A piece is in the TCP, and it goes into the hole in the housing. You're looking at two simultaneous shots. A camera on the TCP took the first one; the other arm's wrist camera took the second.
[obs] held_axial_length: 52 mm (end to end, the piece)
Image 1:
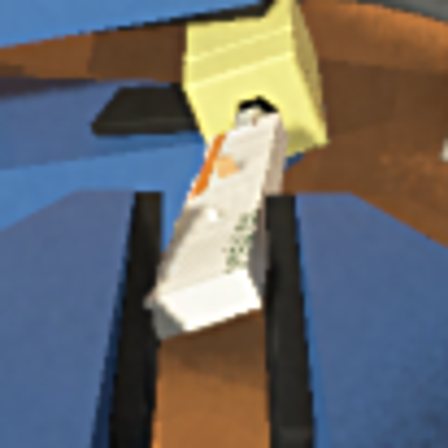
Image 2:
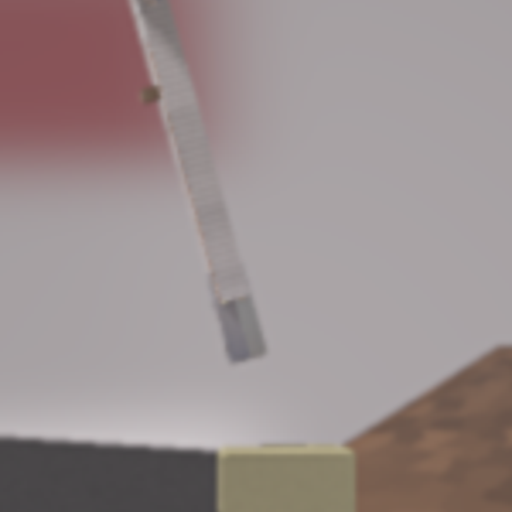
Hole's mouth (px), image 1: [256, 116]
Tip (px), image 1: [253, 125]
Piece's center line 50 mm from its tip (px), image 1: [204, 295]
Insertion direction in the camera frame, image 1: [0.05, -0.41, 0.91]
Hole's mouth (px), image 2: [282, 446]
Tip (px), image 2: [248, 359]
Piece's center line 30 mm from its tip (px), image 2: [154, 20]
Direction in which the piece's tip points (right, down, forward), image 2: [0.27, 0.96, 0.06]
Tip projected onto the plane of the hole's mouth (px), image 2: [249, 446]
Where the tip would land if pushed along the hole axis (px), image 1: [252, 91]
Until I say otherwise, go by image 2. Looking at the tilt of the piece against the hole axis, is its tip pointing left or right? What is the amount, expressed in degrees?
Right, 15°
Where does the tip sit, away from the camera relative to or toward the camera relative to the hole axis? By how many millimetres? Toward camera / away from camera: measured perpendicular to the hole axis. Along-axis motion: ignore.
Away, 0.4 mm
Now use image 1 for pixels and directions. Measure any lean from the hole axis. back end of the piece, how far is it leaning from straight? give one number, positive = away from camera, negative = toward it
-15°
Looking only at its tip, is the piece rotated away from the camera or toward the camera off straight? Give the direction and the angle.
Away from the camera, 15°
